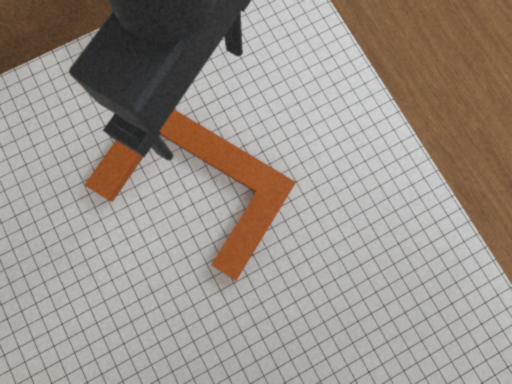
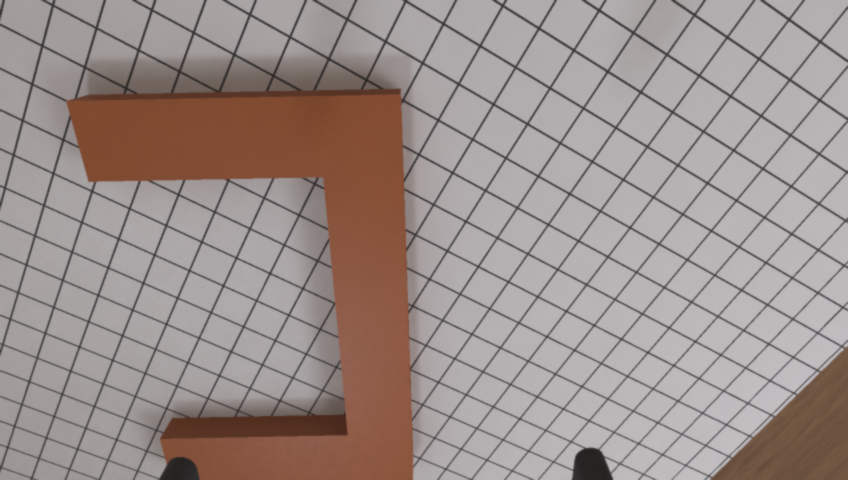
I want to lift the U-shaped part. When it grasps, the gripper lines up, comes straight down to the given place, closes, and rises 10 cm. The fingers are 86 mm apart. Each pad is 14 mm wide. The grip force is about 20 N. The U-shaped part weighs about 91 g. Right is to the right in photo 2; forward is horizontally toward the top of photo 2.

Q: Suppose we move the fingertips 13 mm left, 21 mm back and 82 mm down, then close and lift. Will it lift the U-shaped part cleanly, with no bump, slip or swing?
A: Yes

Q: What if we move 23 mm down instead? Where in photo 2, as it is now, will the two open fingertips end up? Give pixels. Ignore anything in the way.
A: [231, 410] and [550, 403]

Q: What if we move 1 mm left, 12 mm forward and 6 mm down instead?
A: [195, 418] and [565, 409]

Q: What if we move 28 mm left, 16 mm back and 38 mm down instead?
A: [163, 417] and [443, 411]
